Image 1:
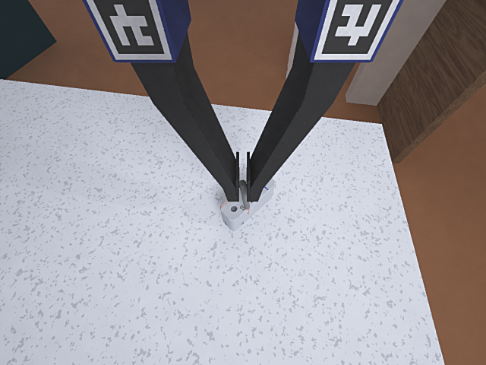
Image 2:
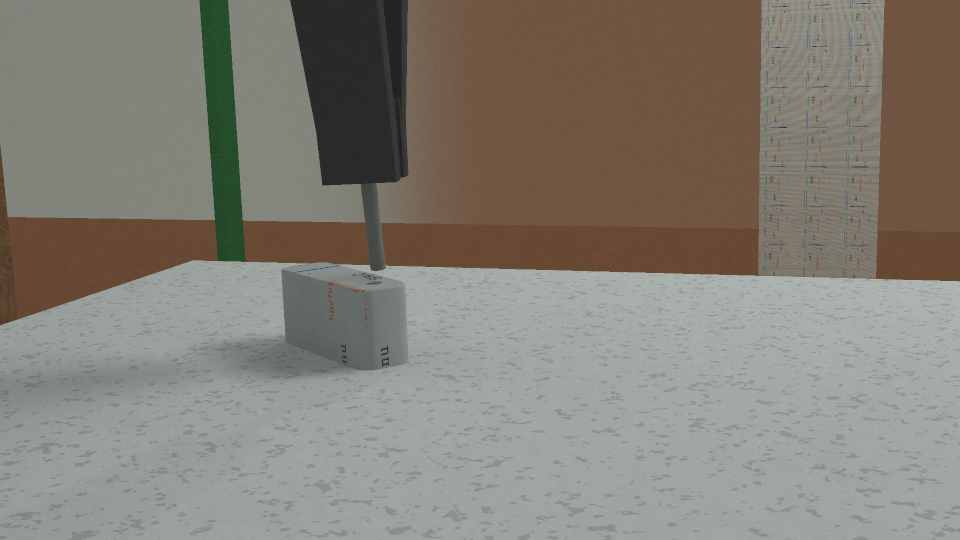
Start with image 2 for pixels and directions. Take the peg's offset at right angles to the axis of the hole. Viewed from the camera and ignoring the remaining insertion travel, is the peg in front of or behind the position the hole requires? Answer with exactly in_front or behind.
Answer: behind
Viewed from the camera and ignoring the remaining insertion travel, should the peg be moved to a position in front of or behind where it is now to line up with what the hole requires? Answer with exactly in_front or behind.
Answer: in_front
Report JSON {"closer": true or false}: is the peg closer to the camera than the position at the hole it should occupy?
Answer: {"closer": false}
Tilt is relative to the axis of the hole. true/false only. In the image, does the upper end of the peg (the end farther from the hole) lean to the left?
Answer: true
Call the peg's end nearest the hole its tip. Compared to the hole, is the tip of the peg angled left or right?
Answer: Right.
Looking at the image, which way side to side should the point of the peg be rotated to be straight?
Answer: Left
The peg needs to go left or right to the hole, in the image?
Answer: Left
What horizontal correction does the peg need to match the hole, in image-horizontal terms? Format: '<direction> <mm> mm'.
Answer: left 2 mm
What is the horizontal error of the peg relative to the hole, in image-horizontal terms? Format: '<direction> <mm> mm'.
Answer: right 2 mm
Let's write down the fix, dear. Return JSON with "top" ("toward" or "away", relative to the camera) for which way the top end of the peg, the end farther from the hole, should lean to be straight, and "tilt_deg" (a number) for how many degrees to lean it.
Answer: {"top": "away", "tilt_deg": 5}
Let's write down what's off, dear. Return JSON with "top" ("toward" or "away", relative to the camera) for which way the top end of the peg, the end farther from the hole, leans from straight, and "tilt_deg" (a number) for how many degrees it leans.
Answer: {"top": "toward", "tilt_deg": 5}
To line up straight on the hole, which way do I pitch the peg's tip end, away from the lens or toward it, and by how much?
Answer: Toward the lens, 5°
